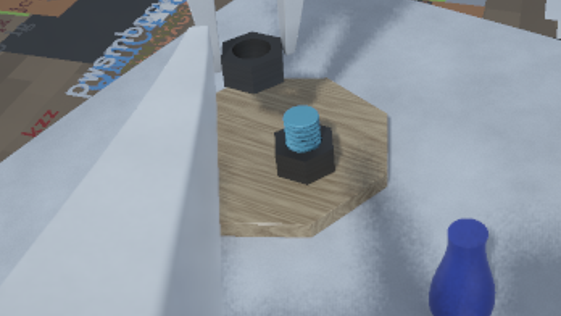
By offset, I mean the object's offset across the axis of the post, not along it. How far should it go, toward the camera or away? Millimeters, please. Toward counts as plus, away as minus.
+14.2 mm

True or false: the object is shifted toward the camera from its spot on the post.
False

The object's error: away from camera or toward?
Away from the camera.

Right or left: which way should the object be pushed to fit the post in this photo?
It should be pushed to the right.

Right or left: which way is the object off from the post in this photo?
It's off to the left.
